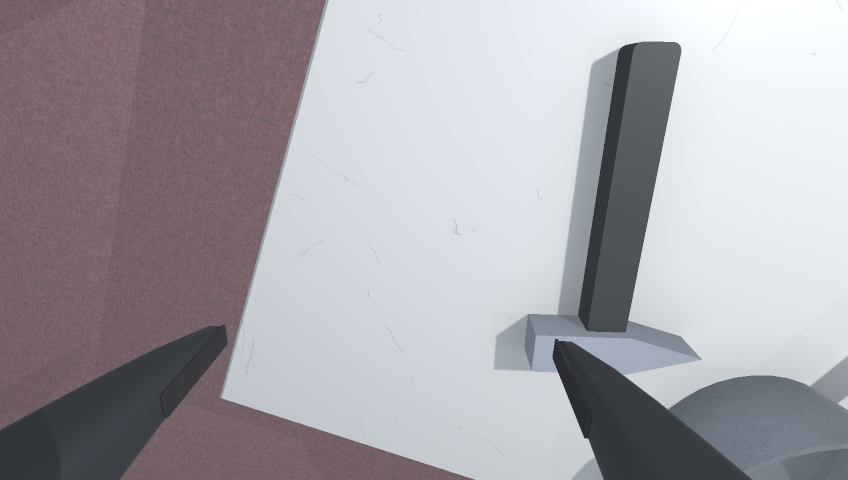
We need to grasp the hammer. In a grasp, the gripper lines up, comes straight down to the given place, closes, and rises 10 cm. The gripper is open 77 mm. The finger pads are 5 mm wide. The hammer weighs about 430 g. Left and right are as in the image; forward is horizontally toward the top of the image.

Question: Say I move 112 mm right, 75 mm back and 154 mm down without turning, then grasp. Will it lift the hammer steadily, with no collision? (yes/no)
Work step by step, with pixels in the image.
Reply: Open fingertips: [539, 308] and [666, 313]
Their height above the table: 9 mm
Way in: clear.
The fingers overlap it by 10 mm from their tips.
Width at the pads: 22 mm
Once gripped, the pads press on it head-on.
Weight: about 430 g
Center of mass: [596, 331], 13 mm horizontally from the middle of where it's gripped
The pads can hold that.
Answer: yes
